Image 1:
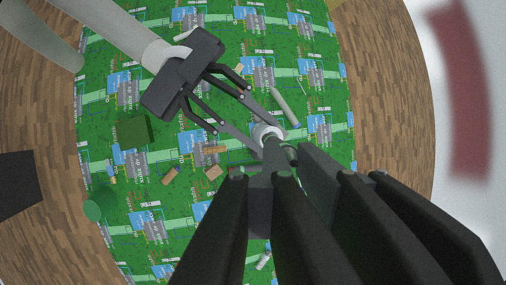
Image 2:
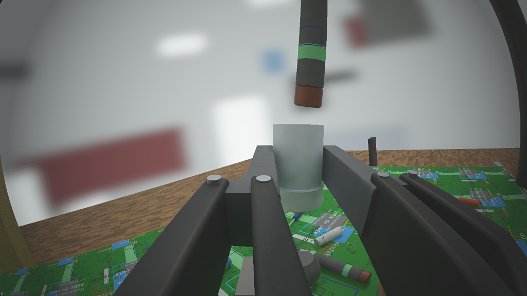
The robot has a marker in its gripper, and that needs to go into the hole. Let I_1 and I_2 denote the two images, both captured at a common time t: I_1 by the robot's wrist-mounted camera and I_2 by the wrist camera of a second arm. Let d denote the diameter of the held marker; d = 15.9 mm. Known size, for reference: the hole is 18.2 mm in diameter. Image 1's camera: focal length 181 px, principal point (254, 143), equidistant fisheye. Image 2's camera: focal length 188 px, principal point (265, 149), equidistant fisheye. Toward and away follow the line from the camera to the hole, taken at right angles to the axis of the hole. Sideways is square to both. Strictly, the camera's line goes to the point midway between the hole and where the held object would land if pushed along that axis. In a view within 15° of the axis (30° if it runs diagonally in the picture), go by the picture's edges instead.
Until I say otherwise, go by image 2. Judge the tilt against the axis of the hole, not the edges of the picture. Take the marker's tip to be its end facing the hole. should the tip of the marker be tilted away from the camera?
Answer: no

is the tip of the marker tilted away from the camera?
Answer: yes

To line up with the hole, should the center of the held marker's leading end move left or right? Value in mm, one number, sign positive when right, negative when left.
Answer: -5

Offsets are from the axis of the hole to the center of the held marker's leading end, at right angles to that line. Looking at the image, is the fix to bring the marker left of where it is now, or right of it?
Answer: The fix is to bring it left.

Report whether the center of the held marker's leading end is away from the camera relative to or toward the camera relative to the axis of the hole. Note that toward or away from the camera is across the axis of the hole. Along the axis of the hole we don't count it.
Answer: Toward

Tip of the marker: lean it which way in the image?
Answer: Right

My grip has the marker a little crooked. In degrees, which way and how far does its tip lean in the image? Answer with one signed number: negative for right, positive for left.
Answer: 6°
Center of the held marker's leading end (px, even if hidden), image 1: (268, 139)
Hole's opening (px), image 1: (271, 138)
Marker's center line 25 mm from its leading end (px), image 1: (271, 142)
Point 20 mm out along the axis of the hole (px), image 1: (277, 141)
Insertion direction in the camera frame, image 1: [-0.24, -0.18, 0.95]
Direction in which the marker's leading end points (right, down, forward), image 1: [-0.06, -0.14, 0.99]
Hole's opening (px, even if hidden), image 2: (298, 124)
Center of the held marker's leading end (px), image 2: (307, 106)
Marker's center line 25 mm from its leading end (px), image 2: (311, 63)
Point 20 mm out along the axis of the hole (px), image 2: (298, 91)
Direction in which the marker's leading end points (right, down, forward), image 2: [-0.08, 0.96, 0.28]
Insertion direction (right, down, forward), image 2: [0.00, 0.99, 0.12]
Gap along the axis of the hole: 10 mm
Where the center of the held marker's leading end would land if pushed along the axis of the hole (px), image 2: (307, 124)
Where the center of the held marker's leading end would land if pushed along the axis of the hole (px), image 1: (265, 138)

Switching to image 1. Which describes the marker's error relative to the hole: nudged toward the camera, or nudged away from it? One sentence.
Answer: It's nudged toward the camera.

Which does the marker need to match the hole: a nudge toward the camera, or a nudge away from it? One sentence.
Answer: It needs a nudge away from the camera.
